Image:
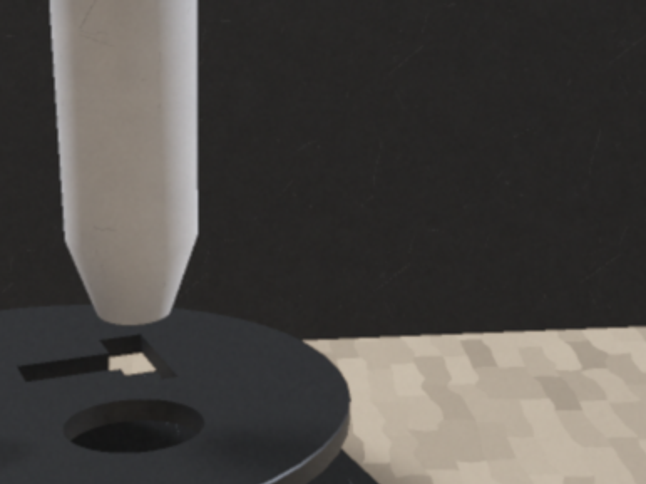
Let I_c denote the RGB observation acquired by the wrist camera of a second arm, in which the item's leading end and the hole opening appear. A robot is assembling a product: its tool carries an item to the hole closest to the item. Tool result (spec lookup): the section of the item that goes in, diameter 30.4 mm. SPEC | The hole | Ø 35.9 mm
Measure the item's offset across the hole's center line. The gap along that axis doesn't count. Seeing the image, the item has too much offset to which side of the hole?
The right
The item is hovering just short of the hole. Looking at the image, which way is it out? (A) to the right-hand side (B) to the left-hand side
A
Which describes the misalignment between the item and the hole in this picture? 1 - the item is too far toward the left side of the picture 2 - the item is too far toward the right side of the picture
2
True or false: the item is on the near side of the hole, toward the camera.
True
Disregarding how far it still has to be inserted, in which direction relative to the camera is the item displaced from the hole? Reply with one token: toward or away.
toward
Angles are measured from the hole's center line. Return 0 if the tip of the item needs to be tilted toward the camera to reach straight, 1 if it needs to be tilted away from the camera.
0
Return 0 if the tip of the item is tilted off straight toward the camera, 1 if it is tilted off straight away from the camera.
1
